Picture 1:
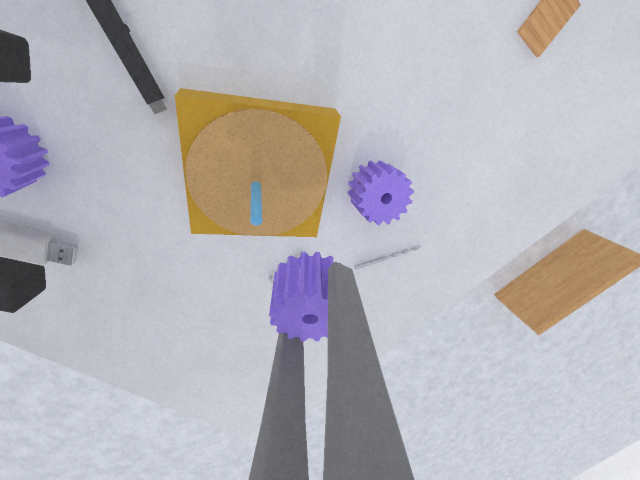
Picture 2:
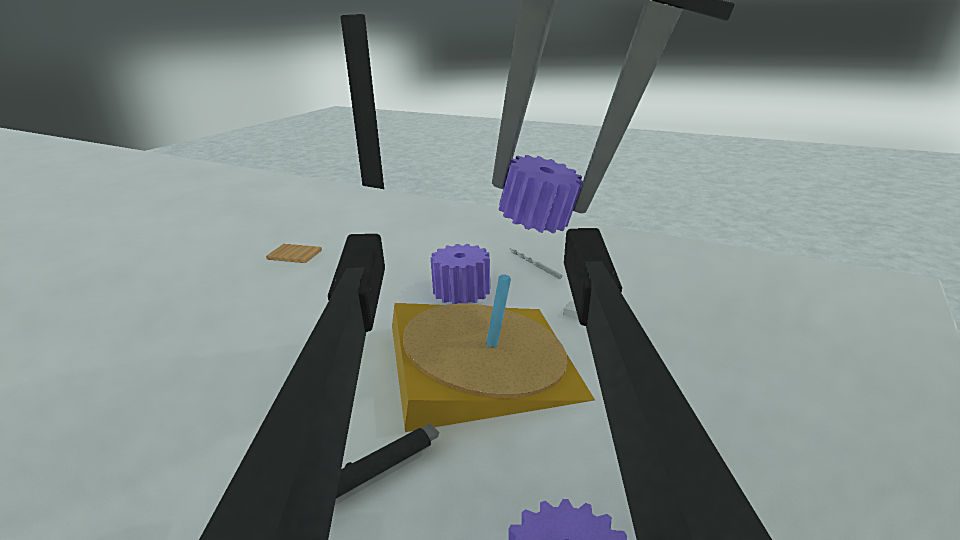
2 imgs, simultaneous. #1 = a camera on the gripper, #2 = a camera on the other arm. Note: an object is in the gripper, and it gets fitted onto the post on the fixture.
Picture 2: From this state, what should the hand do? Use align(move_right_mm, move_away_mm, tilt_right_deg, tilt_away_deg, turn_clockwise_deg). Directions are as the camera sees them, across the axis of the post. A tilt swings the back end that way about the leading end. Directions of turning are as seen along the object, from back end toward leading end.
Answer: align(-6.8, -29.3, -5, 7, 0)
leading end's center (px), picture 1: (310, 277)
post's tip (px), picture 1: (256, 221)
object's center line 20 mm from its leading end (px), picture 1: (310, 313)
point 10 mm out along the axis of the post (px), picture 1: (256, 234)
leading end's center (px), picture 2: (533, 215)
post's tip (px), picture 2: (505, 276)
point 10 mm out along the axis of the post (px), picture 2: (509, 255)
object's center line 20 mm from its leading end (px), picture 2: (545, 176)
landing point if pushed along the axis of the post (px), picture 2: (524, 255)
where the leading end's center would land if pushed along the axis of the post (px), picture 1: (304, 249)
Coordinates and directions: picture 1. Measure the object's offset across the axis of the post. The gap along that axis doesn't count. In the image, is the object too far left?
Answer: No
